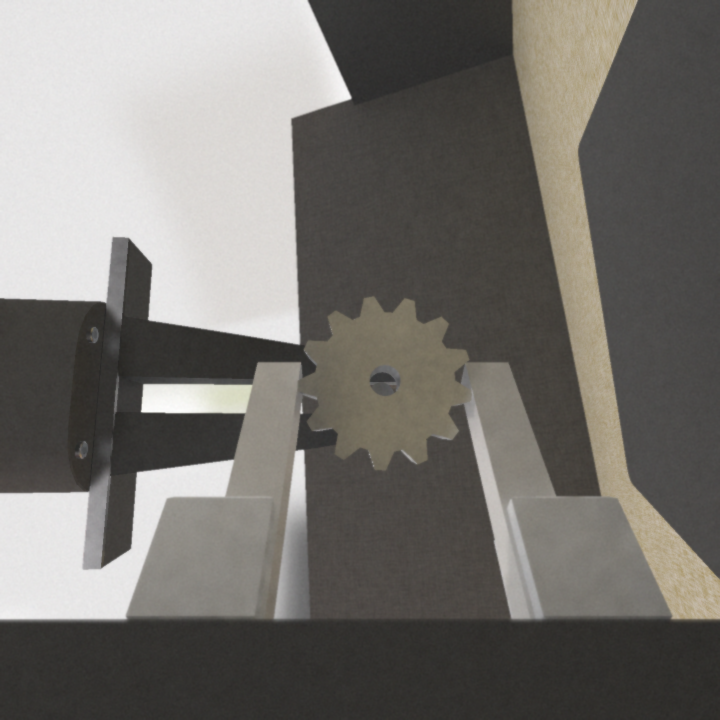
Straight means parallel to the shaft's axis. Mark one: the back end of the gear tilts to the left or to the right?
left

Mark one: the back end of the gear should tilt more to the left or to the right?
right

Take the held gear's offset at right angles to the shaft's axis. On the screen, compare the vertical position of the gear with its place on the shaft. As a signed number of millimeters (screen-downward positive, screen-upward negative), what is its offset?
-2.5 mm

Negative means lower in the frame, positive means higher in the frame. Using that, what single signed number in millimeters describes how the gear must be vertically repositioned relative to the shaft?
-2.5 mm
